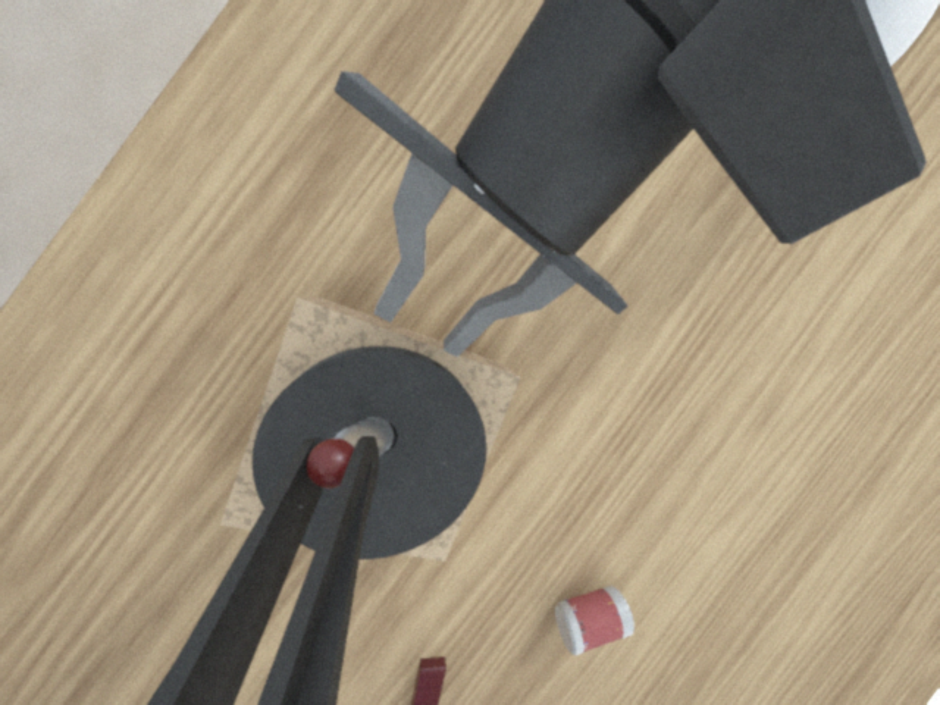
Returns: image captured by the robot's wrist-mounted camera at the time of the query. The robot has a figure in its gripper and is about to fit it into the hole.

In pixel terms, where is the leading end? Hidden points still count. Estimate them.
[374, 435]

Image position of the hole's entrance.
[378, 437]

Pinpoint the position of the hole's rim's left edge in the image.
[358, 435]

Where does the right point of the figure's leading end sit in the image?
[392, 438]

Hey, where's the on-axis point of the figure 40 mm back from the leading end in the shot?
[335, 461]

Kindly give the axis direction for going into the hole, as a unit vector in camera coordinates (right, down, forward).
[-0.23, -0.18, 0.96]

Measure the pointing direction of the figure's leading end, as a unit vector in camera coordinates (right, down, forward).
[0.00, 0.04, 1.00]

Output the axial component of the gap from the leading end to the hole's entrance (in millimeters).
11 mm

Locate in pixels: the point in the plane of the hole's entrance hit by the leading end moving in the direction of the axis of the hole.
[376, 426]

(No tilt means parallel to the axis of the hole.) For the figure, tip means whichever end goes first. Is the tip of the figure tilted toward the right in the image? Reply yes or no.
yes

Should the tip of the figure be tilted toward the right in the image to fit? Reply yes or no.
no

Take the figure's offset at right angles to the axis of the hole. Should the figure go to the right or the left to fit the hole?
It should go to the right.

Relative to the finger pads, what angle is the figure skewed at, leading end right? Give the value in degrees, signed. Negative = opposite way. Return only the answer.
1

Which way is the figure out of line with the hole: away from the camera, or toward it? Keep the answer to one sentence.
It is out of line toward the camera.

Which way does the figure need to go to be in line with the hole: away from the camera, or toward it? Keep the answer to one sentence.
It needs to go away from the camera.

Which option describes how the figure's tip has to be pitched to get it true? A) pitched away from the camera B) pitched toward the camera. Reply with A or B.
B

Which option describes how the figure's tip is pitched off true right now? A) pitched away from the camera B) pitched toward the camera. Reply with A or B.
A
